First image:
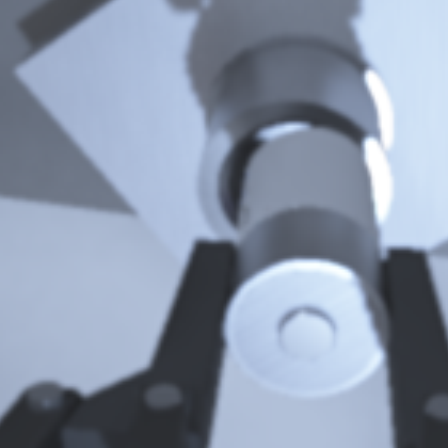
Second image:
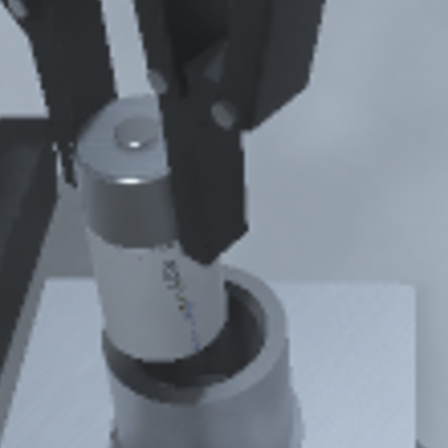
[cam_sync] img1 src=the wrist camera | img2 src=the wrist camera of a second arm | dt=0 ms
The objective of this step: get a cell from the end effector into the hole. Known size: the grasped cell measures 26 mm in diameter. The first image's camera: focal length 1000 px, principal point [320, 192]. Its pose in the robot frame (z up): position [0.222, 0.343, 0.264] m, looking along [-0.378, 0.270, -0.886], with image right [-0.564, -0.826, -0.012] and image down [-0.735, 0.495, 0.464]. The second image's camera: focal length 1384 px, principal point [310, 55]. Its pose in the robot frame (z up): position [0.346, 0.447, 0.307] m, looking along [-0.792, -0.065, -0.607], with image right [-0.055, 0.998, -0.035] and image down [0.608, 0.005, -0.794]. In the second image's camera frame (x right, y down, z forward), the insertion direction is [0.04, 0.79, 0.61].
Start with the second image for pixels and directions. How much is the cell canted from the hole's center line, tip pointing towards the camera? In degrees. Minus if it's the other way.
1
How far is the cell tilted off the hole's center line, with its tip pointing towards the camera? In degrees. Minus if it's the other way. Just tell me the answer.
1
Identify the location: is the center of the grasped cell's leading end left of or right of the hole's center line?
Left
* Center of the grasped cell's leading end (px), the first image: [310, 185]
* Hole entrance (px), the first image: [292, 189]
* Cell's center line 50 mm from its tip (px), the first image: [307, 332]
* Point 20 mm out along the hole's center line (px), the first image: [289, 238]
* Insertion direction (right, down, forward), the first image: [0.01, -0.46, 0.89]
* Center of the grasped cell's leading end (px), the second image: [166, 315]
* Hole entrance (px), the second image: [194, 330]
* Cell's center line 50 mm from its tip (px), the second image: [137, 135]
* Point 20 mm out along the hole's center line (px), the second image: [186, 265]
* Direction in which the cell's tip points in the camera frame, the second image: [0.04, 0.80, 0.60]
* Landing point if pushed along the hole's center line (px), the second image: [168, 334]
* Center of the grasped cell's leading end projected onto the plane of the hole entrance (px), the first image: [310, 171]
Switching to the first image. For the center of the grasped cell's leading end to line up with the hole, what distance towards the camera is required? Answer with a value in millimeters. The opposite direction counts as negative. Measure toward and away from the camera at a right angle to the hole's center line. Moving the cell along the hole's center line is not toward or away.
-4.4
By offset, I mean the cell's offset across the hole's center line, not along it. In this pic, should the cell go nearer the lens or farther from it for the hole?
Farther
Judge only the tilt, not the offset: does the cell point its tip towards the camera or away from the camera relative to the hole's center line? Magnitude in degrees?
0 degrees
